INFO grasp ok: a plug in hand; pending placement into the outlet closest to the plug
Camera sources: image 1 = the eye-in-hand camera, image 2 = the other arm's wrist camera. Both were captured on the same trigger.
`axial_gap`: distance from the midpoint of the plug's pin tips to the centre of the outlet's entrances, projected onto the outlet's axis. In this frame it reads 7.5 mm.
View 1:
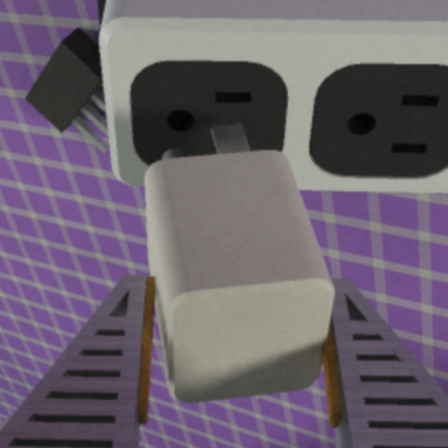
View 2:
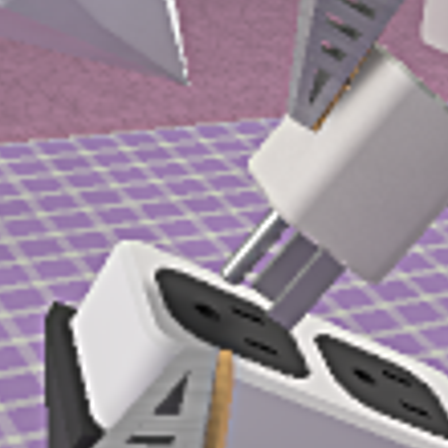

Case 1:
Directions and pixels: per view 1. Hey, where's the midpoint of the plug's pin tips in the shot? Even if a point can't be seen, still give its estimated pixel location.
(201, 153)
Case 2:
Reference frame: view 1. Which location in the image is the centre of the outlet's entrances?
(208, 121)
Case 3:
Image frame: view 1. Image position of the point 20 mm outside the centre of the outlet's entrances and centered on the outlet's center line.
(205, 185)
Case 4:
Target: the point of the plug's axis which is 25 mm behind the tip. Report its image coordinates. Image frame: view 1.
(221, 235)
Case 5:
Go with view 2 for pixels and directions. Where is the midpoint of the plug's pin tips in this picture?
(249, 295)
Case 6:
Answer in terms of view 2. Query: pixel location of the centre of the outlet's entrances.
(233, 322)
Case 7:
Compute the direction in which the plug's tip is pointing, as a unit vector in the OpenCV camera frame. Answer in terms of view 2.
[-0.66, 0.74, 0.14]
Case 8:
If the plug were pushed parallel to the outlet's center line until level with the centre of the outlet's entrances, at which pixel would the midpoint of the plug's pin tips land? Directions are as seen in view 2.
(230, 326)
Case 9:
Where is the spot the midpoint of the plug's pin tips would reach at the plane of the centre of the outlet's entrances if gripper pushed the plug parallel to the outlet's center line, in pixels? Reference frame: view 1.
(202, 130)
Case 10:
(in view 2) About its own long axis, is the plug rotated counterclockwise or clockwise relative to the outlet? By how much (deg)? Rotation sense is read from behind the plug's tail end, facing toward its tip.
1° clockwise
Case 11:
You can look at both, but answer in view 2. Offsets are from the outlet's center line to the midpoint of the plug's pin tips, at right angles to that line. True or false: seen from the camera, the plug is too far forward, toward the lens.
True
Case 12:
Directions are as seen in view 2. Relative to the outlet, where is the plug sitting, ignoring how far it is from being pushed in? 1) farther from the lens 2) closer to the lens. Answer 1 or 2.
2
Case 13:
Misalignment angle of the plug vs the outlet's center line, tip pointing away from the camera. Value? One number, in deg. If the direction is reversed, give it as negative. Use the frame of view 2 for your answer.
-7
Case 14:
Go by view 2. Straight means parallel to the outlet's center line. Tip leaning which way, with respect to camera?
Toward the camera.
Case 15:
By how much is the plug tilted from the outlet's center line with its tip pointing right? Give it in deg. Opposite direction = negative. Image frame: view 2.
-9
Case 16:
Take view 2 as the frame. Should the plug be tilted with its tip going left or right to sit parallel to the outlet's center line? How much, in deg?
9° right
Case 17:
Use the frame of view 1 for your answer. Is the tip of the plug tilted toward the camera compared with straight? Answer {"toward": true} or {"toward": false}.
{"toward": false}
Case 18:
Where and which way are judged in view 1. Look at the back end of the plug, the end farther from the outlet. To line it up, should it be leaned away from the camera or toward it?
Away
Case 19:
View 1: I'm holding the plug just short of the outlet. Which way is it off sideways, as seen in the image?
Left.
